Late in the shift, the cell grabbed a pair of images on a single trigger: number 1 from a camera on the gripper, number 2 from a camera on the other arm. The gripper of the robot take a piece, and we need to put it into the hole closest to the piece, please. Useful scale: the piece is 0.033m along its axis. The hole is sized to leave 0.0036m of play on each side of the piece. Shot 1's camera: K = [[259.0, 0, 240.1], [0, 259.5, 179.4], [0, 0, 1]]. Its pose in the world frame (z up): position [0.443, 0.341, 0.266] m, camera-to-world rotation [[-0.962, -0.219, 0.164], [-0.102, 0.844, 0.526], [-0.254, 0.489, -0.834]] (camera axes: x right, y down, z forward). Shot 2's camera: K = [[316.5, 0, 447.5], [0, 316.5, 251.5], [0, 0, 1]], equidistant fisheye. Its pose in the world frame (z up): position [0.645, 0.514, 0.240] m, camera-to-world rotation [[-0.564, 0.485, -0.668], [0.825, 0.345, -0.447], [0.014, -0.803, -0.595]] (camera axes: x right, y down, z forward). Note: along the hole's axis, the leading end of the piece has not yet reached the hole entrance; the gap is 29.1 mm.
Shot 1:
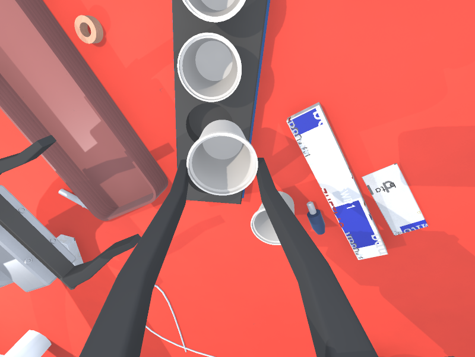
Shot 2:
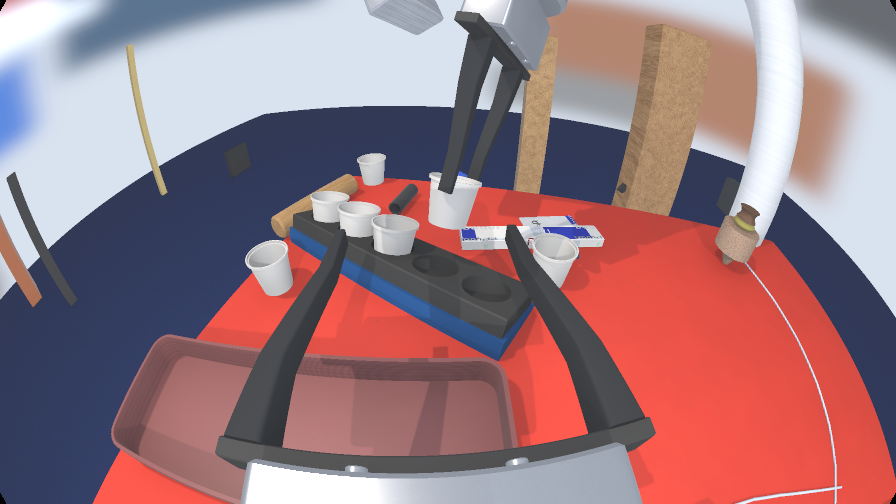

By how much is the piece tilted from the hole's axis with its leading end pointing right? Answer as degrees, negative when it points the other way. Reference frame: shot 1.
-3
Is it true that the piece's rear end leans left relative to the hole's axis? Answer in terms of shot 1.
no
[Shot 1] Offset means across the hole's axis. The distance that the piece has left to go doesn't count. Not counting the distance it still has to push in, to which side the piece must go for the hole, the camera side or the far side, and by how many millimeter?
To the far side, 4.1 mm.
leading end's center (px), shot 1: (222, 140)
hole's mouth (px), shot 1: (209, 126)
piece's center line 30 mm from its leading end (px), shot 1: (222, 163)
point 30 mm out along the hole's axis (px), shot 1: (205, 144)
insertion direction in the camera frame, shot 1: [-0.01, -0.53, 0.85]
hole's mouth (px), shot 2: (435, 265)
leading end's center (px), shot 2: (447, 223)
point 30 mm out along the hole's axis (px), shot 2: (442, 226)
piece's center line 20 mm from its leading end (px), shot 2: (452, 196)
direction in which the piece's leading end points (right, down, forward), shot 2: [-0.19, 0.92, 0.36]
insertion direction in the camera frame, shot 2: [-0.16, 0.90, 0.40]
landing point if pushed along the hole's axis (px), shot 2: (440, 259)
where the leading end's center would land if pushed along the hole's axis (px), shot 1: (224, 124)
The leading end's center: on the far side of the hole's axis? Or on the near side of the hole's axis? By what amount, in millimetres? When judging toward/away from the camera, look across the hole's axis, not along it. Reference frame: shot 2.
far side, 10.4 mm
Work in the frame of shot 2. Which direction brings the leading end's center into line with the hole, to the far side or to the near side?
near side
